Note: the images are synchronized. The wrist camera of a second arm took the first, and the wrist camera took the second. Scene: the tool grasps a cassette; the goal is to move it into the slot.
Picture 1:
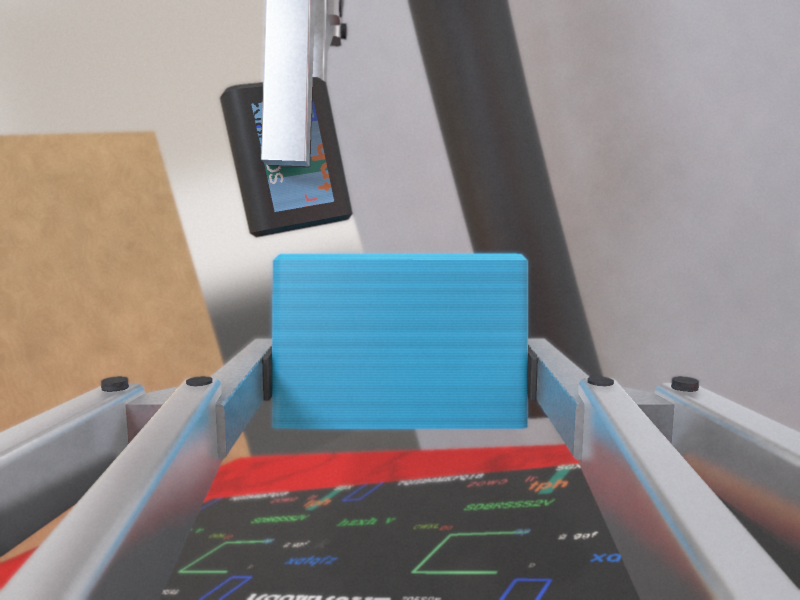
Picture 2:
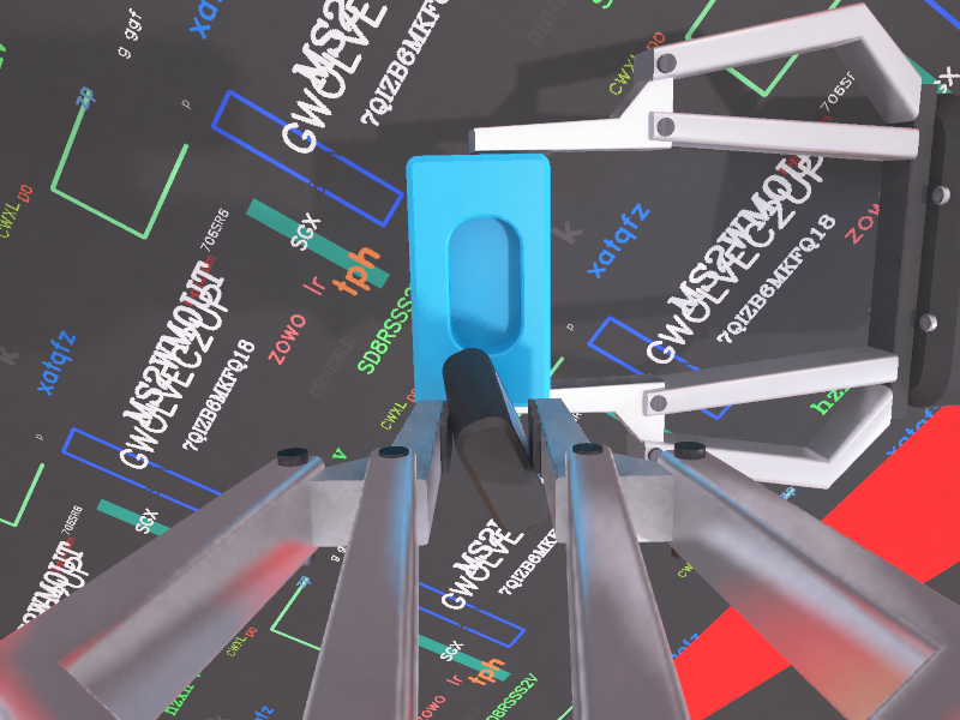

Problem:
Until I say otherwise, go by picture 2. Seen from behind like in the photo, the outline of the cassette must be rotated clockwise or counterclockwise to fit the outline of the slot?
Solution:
clockwise

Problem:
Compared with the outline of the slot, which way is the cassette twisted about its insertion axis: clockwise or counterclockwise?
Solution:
It's twisted counterclockwise.

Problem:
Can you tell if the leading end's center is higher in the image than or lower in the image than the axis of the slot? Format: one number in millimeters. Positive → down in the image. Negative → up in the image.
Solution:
24

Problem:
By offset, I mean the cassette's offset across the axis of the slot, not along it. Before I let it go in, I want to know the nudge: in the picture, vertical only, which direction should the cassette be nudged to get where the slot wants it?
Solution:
Up

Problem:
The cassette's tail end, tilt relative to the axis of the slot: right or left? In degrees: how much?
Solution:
Right, 7 deg

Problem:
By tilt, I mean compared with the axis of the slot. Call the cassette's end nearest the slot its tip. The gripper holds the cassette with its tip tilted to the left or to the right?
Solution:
The tip is tilted to the left.

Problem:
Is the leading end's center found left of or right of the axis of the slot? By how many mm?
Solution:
Left, 1 mm

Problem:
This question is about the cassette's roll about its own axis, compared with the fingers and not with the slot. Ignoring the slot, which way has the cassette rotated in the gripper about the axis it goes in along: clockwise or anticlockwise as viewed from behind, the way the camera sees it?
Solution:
anticlockwise

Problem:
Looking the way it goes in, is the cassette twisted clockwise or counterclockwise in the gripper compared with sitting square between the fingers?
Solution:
It's twisted counterclockwise in the gripper.

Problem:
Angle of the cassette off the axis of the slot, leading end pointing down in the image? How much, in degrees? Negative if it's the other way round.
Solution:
-11

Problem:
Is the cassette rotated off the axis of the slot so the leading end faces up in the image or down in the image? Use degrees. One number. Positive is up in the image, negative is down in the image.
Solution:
11
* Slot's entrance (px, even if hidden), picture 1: [399, 257]
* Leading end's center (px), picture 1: [303, 228]
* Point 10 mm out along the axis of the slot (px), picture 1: [399, 217]
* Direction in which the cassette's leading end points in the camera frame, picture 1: [0.19, 0.97, 0.11]
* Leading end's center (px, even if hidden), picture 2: [482, 397]
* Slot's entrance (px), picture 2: [485, 287]
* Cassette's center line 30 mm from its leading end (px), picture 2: [500, 466]
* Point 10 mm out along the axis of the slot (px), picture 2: [484, 293]
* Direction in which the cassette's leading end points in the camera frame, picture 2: [-0.12, -0.39, 0.91]
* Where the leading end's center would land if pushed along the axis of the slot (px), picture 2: [482, 389]
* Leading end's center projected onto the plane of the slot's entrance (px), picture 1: [303, 258]

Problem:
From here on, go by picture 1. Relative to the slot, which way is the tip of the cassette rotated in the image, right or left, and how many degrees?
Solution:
Right, 12 degrees

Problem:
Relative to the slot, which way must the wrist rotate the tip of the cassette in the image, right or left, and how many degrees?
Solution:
Left, 12 degrees
